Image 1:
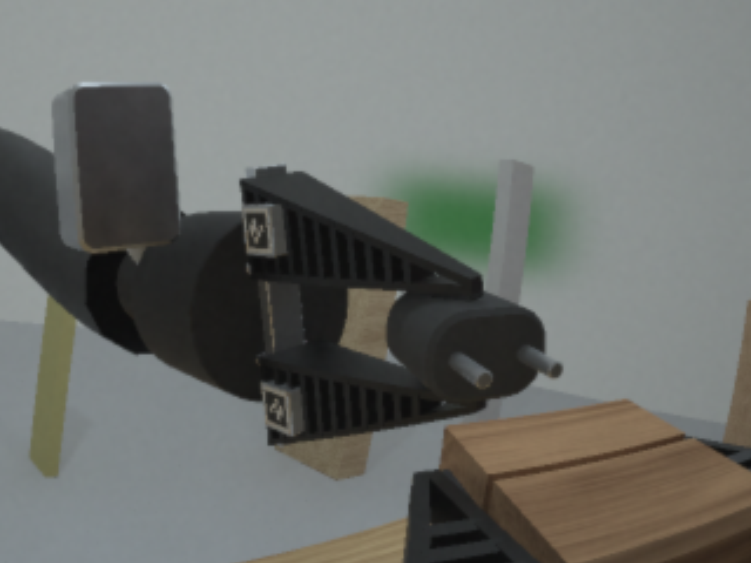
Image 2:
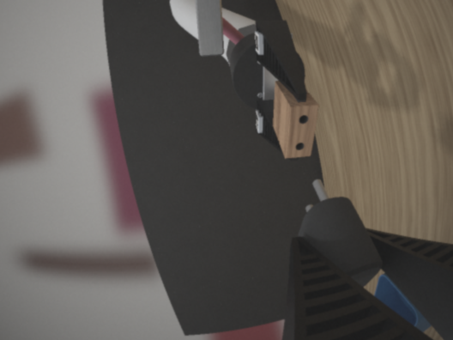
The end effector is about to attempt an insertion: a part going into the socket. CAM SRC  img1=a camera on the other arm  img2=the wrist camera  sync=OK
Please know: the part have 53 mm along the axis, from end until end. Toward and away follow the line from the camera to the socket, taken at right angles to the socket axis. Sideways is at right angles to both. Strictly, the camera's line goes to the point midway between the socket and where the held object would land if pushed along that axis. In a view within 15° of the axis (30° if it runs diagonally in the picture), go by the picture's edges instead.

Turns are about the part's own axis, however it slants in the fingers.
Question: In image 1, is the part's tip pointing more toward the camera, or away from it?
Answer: toward
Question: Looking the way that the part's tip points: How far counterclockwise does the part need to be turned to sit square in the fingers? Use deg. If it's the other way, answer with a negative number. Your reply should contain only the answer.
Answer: -7
